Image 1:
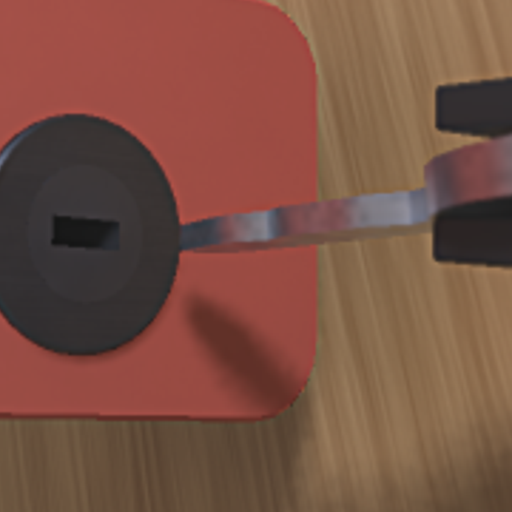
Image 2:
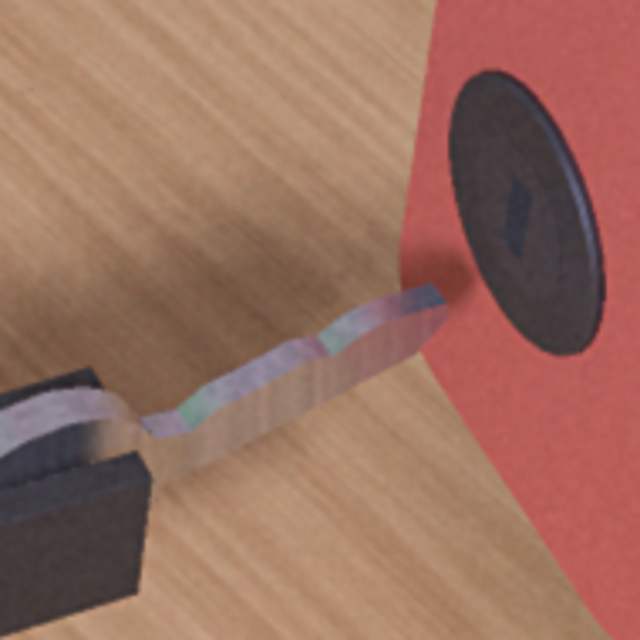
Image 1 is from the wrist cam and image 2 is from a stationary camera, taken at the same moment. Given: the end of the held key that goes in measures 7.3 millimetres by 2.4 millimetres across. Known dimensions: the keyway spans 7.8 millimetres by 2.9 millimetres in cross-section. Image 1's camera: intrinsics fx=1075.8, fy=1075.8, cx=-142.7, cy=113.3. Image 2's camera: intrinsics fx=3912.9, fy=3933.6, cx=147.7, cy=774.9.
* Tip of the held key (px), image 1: [189, 239]
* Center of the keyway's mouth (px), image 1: [85, 233]
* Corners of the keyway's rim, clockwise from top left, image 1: [52, 215], [119, 221], [118, 250], [51, 245]
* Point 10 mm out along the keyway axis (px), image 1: [151, 232]
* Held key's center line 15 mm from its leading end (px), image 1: [321, 222]
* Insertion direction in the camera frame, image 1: [-0.39, 0.11, 0.92]
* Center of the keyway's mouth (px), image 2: [517, 217]
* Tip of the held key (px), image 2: [438, 301]
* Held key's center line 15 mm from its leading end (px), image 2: [281, 382]
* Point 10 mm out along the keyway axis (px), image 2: [407, 256]
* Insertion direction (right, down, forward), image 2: [0.90, -0.35, 0.28]
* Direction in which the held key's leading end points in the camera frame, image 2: [0.85, -0.46, 0.25]
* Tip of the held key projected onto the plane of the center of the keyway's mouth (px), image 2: [506, 277]
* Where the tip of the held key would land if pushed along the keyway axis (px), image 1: [147, 239]
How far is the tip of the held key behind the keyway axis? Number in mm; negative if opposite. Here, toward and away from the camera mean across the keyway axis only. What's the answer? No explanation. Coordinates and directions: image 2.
6.0
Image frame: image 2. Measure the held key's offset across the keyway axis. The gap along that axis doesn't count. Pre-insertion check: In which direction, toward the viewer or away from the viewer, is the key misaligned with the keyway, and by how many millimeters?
Away from the viewer, 6.0 mm
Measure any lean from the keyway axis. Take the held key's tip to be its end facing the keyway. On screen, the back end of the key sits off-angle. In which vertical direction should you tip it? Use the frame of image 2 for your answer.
Up
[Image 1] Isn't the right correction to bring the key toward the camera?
Yes
